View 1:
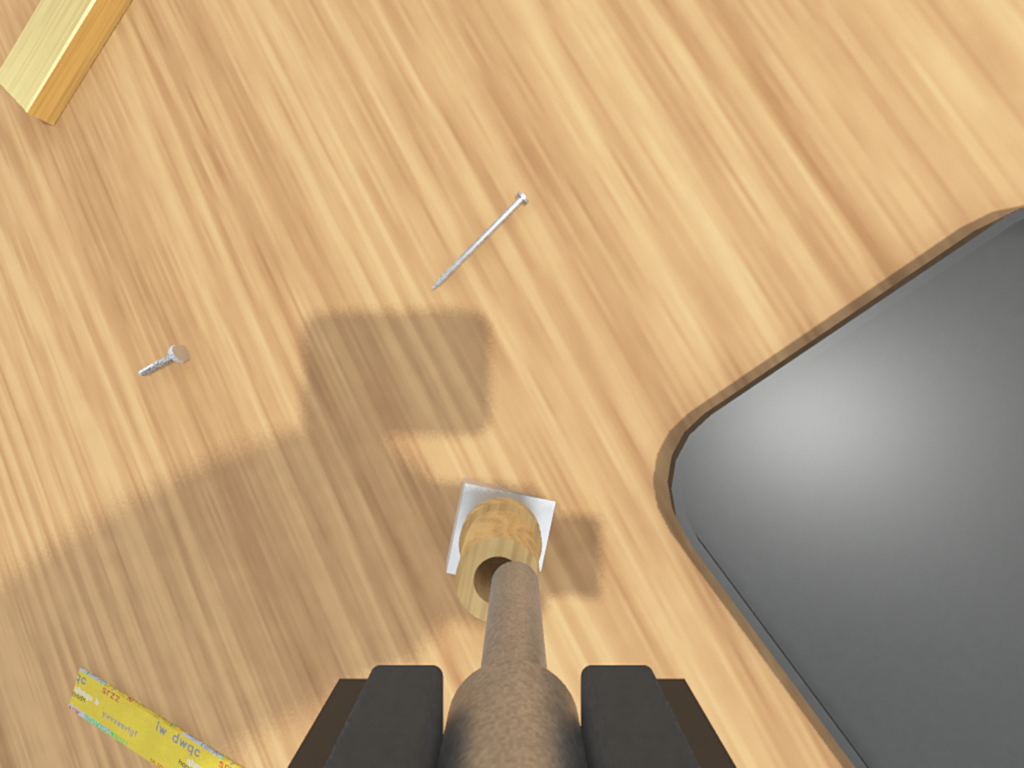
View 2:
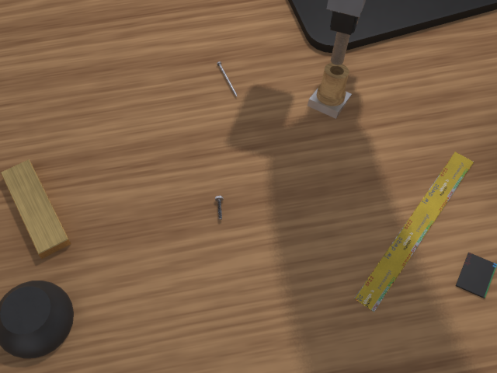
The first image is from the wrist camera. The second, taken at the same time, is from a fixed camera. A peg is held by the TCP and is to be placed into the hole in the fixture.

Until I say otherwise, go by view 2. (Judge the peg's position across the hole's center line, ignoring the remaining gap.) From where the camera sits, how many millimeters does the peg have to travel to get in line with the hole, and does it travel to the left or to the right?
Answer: 1.8 mm, to the right
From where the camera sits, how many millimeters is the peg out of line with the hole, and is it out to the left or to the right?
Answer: 1.8 mm, to the left
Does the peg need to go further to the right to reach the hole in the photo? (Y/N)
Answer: Y
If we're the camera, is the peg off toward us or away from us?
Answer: away from us
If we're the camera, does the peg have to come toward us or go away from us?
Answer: toward us
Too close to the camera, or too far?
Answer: Too far.
